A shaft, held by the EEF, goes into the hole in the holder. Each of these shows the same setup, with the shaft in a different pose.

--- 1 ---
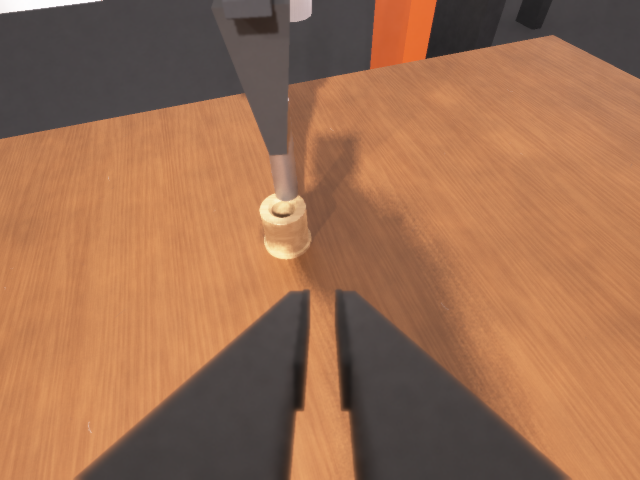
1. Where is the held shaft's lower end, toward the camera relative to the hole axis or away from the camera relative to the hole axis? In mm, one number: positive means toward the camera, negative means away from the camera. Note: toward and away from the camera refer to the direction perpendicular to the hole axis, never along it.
-8.8

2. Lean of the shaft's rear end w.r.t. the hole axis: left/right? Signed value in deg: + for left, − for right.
0

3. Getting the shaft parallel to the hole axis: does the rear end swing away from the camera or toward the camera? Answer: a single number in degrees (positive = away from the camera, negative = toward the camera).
-3
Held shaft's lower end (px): [287, 195]
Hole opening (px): [282, 207]
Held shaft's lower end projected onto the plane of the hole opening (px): [287, 197]

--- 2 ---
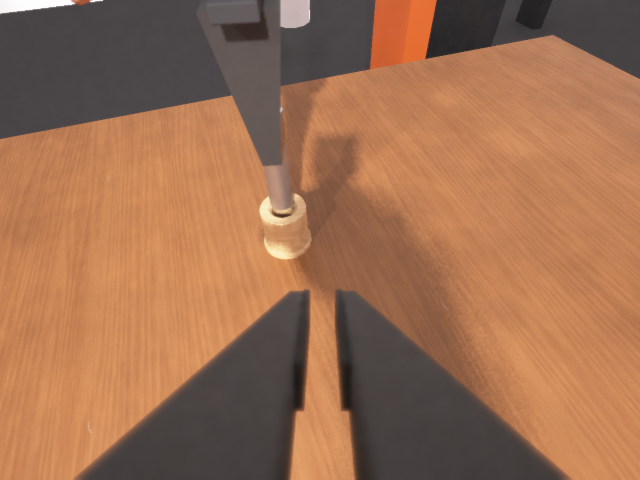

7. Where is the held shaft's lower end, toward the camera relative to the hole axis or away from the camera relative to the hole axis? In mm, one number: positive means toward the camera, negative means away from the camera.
0.0

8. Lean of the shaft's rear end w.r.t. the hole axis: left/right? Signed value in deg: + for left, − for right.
0

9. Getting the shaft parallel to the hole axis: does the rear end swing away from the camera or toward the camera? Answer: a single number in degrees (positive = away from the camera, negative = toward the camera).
0
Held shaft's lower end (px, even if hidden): [282, 204]
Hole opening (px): [282, 207]
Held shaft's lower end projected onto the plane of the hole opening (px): [282, 207]
